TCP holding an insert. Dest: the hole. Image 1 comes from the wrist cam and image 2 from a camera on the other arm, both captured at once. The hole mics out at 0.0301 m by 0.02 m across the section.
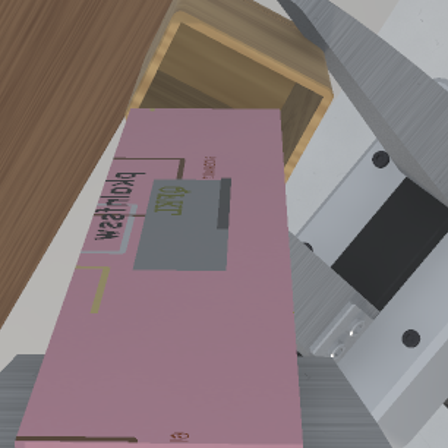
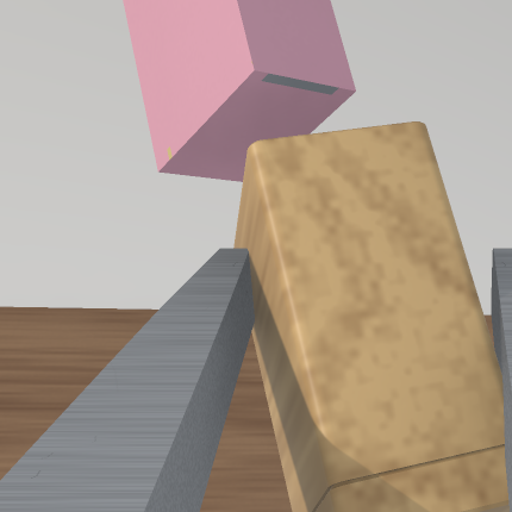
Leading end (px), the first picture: (205, 153)
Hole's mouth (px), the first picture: (228, 106)
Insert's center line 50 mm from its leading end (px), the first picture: (193, 250)
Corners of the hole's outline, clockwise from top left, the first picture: (180, 21), (323, 96), (273, 186), (134, 116)
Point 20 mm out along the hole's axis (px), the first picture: (226, 135)
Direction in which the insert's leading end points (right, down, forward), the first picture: [0.01, -0.43, 0.90]
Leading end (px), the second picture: (255, 132)
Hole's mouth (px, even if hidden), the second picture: (322, 190)
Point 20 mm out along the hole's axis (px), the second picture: (291, 71)
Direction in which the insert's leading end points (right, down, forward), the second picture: [0.26, 0.91, -0.32]
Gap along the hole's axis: 0.0110 m
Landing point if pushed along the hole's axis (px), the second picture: (271, 200)
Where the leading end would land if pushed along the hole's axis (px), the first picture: (207, 137)
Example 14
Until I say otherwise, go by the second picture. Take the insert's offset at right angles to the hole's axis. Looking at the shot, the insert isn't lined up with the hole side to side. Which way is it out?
Left
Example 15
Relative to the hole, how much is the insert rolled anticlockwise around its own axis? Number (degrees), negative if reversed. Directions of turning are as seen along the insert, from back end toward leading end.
27
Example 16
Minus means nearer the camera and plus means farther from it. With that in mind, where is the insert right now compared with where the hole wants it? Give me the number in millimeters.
-0.8 mm
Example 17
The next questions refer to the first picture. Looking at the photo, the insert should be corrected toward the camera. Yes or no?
Yes
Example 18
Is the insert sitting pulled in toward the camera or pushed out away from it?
Pushed out away from the camera, 6.4 mm.
